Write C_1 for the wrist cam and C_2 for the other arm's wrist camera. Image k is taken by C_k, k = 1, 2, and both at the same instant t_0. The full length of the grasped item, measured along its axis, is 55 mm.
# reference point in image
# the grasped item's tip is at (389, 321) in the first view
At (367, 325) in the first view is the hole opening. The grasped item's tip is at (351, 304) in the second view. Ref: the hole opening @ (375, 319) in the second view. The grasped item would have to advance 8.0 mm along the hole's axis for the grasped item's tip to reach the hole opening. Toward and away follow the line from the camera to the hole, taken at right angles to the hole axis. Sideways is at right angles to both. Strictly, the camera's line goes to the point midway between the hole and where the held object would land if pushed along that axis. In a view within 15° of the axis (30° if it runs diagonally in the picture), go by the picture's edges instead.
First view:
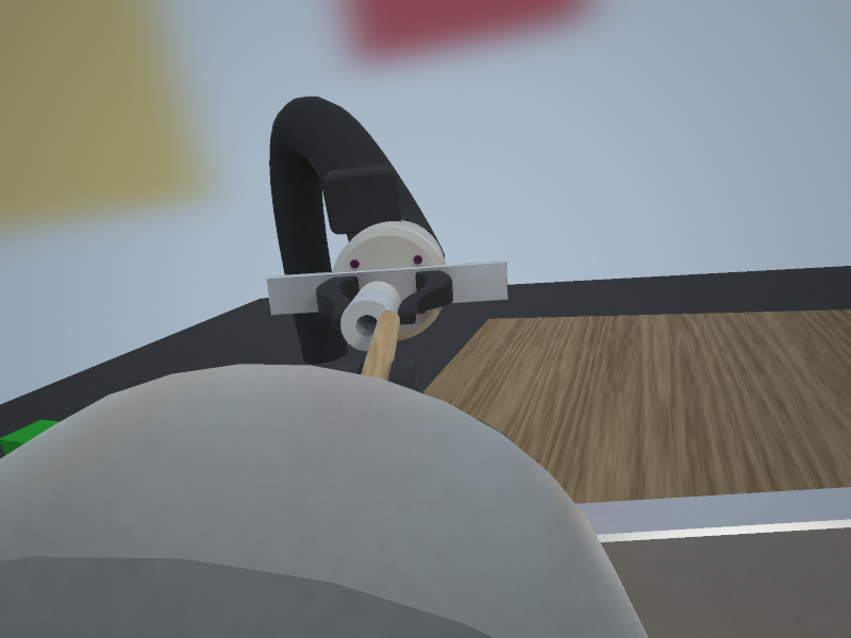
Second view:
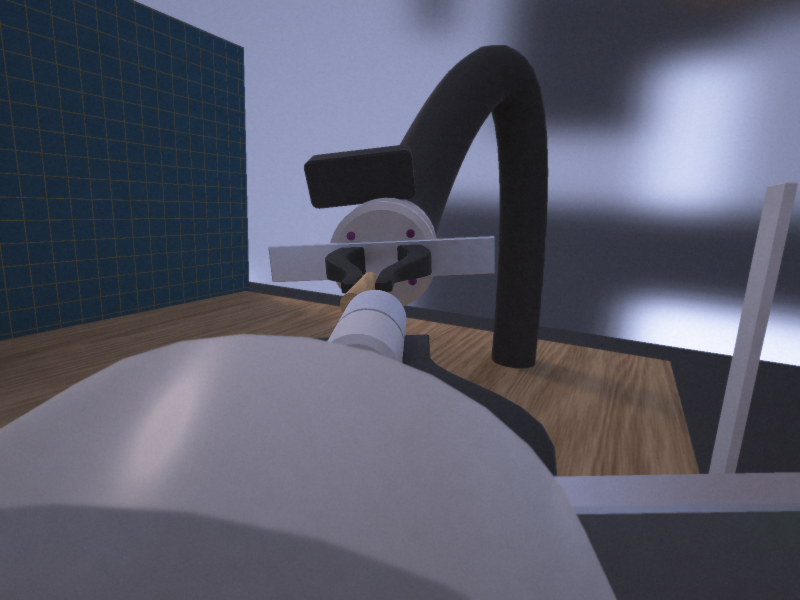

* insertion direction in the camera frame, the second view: [-0.03, 0.26, -0.97]
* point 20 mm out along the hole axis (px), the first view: (359, 341)
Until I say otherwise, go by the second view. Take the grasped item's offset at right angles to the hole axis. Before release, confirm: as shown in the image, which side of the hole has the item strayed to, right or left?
Left
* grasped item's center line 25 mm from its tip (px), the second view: (361, 291)
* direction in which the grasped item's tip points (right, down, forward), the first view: [-0.01, -0.30, 0.95]
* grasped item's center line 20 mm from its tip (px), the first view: (384, 342)
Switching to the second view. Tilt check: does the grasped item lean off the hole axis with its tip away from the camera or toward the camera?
toward
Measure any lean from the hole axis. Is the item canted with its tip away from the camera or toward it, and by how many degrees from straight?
Tip toward the camera, 4°
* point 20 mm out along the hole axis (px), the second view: (380, 302)
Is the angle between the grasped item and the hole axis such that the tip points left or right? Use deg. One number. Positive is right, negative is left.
-2
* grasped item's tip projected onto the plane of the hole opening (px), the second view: (347, 311)
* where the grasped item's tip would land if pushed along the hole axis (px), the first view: (390, 315)
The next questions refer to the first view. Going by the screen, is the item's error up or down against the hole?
The error is up on the screen.
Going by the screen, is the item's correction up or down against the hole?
The correction is down on the screen.
